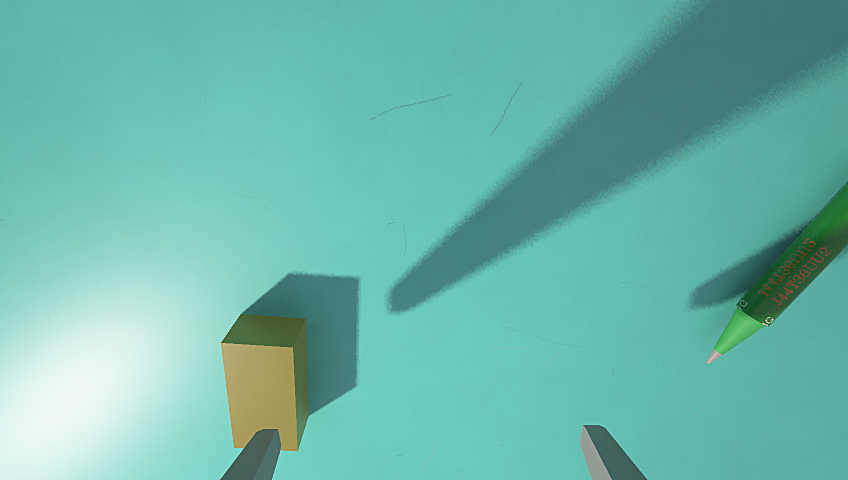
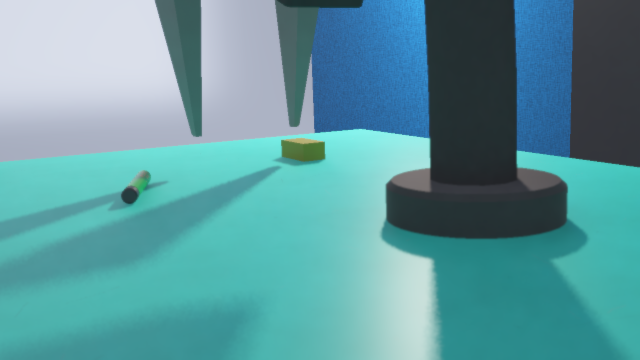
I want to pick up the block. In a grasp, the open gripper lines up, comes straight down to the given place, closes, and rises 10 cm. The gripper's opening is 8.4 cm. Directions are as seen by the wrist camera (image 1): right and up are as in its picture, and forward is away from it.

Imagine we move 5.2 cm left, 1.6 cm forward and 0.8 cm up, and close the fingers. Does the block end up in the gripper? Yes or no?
Yes

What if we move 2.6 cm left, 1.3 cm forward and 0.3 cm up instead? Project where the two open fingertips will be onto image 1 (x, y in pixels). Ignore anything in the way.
(208, 408) and (480, 405)

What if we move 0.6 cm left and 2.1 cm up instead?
(257, 362) and (558, 358)

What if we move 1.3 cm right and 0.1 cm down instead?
(327, 439) and (629, 435)

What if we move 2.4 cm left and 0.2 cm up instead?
(195, 429) and (496, 425)
